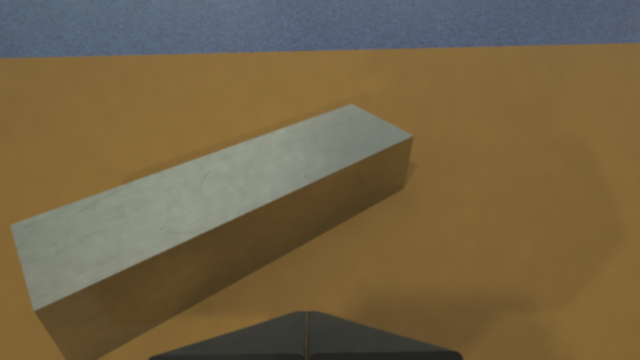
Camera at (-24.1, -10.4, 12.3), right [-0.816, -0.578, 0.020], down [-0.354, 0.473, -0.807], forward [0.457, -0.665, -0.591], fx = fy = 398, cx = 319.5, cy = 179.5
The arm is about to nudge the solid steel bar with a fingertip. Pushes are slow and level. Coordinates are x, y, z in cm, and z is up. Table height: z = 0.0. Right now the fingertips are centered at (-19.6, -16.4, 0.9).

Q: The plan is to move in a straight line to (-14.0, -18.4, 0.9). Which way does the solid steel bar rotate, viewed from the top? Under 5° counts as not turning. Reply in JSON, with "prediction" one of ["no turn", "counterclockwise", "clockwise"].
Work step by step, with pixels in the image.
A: The push goes from (306, 328) to (228, 223).
In the image, it goes mostly up.
The center of mass is at (249, 202). Projected to the push's height, it's at (250, 214).
The push's line passes left of the center of mass.
Pushing up, left of the center of mass, turns it clockwise.
Answer: {"prediction": "clockwise"}
